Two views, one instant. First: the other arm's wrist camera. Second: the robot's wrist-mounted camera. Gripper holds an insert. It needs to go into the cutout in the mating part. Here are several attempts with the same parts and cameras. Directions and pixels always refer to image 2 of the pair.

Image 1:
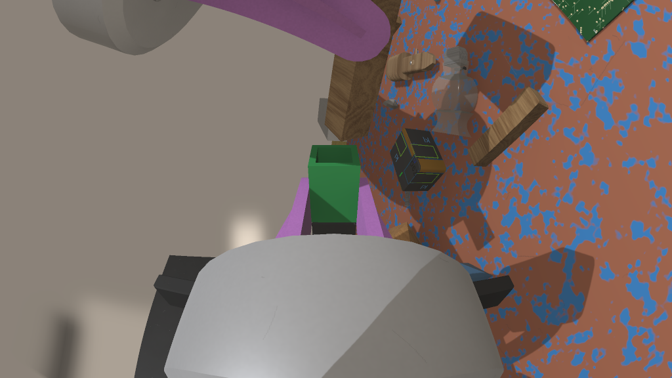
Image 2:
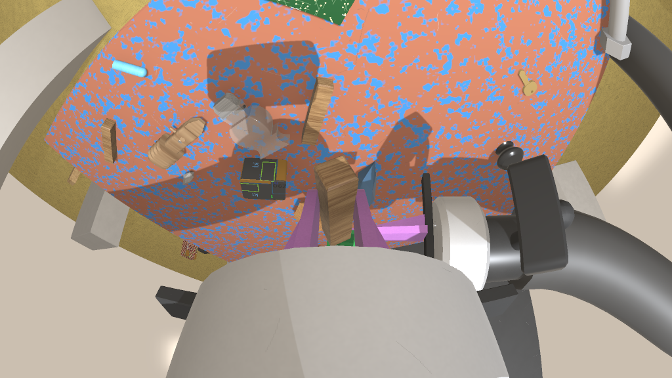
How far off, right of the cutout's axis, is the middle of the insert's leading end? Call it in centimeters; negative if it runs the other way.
-0.17

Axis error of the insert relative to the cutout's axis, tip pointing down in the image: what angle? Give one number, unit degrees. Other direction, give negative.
7

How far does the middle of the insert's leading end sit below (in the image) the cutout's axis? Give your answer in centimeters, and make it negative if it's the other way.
-0.52

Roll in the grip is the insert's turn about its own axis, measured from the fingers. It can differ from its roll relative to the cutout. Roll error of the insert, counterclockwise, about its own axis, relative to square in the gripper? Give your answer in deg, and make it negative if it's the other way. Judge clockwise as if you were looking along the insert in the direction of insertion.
25

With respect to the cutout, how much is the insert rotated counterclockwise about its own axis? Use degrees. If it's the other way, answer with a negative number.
31

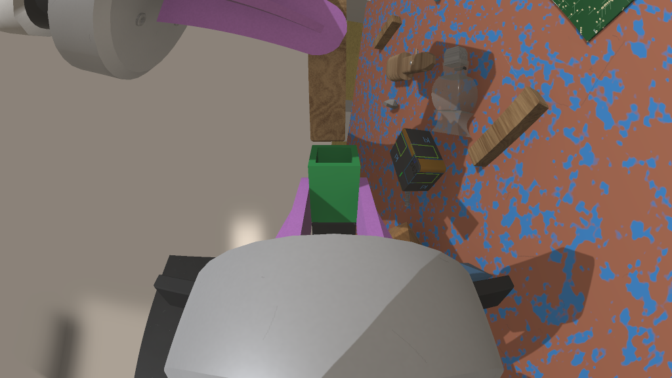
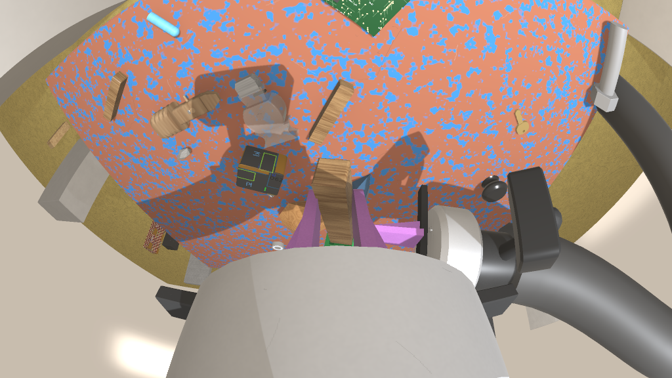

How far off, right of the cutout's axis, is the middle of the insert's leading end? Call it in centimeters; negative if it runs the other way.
0.05

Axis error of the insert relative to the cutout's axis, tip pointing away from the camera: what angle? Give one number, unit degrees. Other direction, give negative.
0

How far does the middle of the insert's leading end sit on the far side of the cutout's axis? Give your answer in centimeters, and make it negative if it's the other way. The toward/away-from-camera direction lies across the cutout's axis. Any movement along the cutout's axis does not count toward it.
-0.29

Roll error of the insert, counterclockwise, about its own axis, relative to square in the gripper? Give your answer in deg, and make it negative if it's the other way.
-10

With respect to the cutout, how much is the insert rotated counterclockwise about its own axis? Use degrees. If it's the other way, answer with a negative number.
0

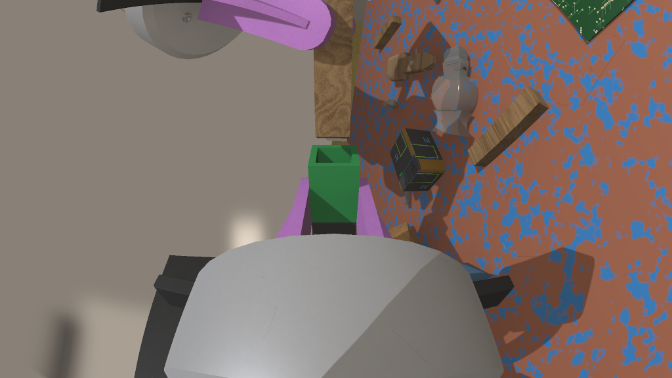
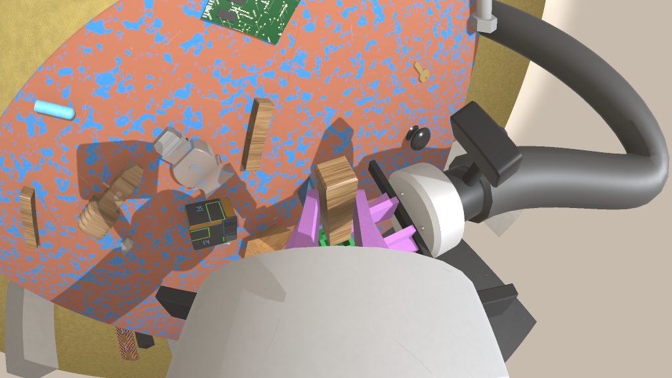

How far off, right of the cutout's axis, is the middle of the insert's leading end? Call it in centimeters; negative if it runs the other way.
0.04

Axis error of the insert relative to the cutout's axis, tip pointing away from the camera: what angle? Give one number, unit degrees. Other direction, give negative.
0

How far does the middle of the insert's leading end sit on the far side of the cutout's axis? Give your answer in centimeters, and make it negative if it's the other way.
-0.06

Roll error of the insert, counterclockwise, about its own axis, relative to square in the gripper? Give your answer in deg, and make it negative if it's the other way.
22

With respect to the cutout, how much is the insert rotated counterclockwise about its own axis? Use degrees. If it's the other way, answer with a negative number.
0

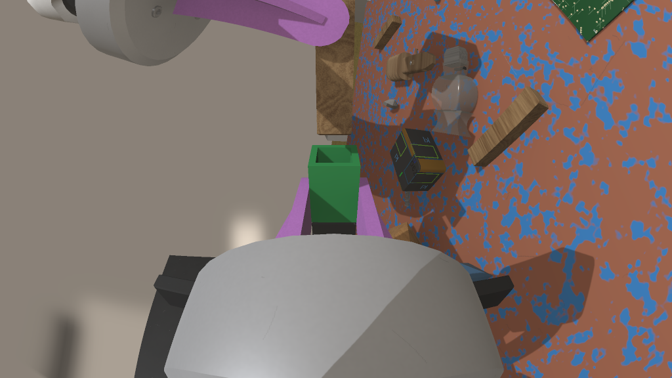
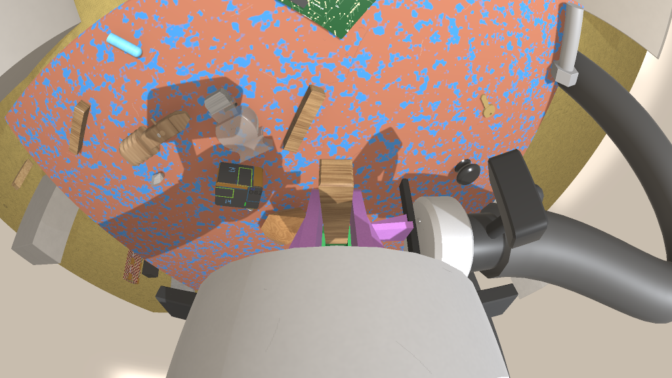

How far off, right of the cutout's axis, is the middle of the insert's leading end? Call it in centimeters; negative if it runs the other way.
0.00

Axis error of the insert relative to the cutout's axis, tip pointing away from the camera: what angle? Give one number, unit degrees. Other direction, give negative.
0

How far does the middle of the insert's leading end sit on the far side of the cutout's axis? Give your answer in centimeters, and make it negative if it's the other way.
0.00

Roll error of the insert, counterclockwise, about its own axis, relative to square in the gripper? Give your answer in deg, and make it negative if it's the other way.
0

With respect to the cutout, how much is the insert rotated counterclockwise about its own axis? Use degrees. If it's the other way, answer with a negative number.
0

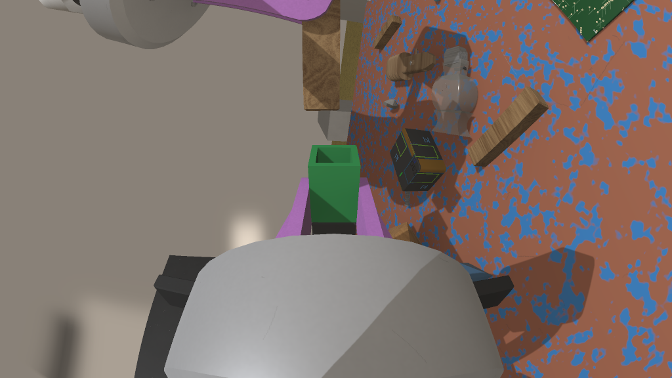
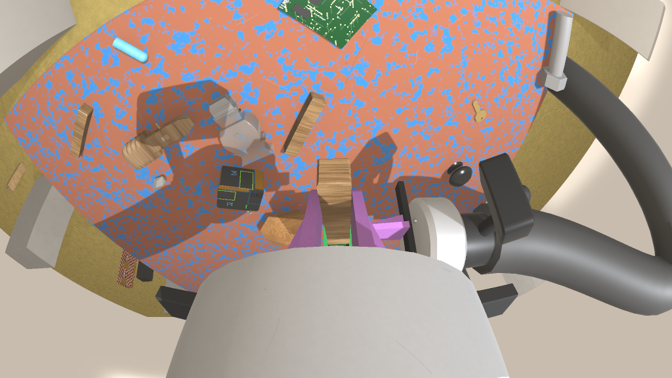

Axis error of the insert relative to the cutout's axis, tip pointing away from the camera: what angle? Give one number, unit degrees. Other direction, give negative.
0

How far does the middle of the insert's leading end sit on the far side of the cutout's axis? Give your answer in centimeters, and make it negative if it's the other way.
-0.51

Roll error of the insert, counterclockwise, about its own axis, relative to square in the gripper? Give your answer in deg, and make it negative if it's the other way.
1

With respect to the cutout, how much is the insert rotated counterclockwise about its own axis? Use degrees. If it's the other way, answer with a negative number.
-1
